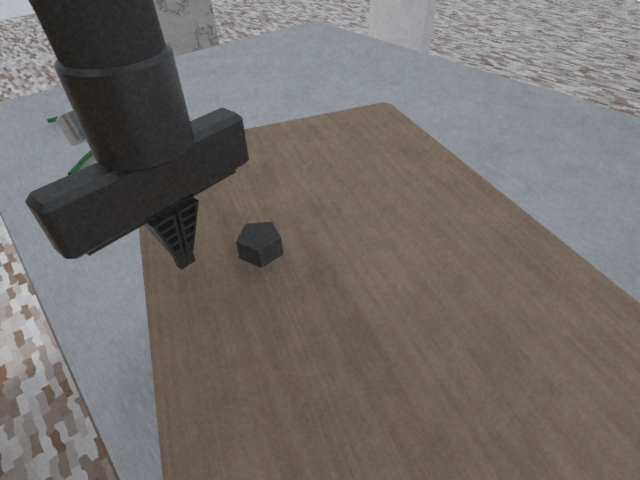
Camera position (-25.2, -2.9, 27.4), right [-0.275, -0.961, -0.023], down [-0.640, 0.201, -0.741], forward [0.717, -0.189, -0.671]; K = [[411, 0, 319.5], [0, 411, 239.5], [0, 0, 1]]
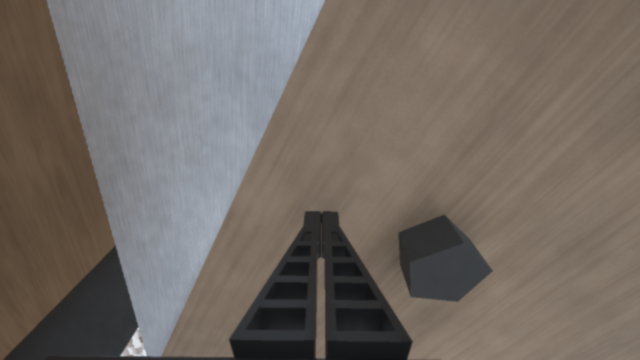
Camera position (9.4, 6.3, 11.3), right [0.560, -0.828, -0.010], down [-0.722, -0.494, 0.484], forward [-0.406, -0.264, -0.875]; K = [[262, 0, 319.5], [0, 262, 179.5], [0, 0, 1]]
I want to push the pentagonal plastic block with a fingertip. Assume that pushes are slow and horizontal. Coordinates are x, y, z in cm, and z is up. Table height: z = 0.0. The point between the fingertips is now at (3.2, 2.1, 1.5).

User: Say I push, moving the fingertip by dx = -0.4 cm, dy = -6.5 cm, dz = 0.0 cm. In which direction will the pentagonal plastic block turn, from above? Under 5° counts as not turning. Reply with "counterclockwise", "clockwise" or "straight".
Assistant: counterclockwise

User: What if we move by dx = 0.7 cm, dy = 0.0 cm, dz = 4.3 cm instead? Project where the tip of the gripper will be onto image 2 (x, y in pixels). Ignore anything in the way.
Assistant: (333, 287)

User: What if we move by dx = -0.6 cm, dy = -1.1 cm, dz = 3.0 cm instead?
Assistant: (336, 287)

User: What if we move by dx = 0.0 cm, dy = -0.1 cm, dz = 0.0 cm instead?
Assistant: (323, 219)

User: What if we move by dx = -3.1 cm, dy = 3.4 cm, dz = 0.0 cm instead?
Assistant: (225, 229)

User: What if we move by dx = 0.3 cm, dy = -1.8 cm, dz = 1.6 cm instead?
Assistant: (359, 255)

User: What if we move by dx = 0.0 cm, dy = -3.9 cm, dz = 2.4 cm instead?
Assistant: (396, 294)
